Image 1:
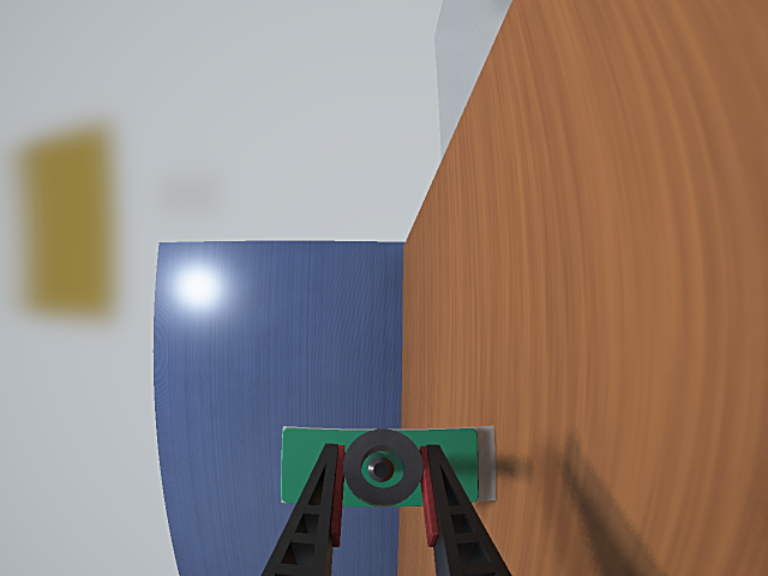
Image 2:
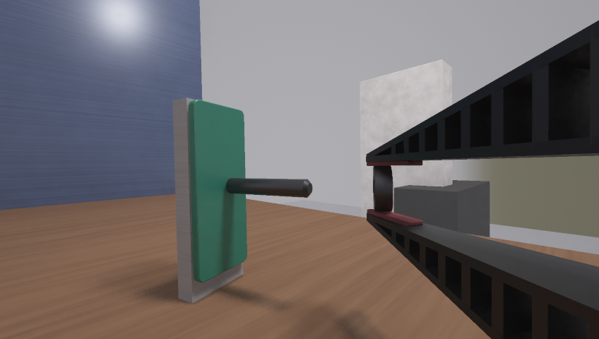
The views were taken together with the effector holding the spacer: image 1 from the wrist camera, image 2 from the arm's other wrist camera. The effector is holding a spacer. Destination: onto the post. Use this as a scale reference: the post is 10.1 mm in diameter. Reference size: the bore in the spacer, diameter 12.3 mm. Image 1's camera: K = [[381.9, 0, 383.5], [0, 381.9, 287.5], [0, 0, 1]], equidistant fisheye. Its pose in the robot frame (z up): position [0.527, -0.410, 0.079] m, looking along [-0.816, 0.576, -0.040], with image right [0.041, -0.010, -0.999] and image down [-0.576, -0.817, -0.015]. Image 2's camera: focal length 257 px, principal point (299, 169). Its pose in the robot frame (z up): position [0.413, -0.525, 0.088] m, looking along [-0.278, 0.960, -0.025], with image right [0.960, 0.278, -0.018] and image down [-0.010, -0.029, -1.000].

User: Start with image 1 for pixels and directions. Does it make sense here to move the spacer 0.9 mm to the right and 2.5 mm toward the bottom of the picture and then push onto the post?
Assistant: Not yet. Tilt the spacer's back end 15° toward the bottom of the picture, pivoting on its leading end. Then make that move, and slide it straight on.
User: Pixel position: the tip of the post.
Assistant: (381, 470)
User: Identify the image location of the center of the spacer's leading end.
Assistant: (382, 470)
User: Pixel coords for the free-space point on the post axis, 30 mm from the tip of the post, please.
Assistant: (385, 477)
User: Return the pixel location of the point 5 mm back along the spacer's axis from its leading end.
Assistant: (382, 468)
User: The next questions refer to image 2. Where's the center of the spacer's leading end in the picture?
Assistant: (373, 188)
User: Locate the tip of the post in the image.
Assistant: (310, 188)
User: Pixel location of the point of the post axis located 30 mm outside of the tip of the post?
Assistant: (365, 190)
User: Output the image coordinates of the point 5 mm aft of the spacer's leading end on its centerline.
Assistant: (384, 188)
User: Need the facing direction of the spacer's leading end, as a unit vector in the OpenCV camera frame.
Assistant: [-0.97, 0.02, 0.25]
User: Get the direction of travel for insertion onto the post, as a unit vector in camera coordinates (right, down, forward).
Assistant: [-0.88, 0.00, 0.48]
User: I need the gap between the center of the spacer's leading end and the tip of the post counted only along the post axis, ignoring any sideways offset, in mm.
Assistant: 33.3
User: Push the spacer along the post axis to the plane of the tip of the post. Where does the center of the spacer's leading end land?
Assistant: (312, 186)
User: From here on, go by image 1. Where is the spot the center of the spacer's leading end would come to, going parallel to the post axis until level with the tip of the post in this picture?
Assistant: (378, 463)
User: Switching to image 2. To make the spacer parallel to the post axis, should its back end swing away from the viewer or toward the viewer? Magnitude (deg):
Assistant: 14° toward
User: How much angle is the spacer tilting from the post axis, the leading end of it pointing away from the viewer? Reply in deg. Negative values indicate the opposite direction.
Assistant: -14
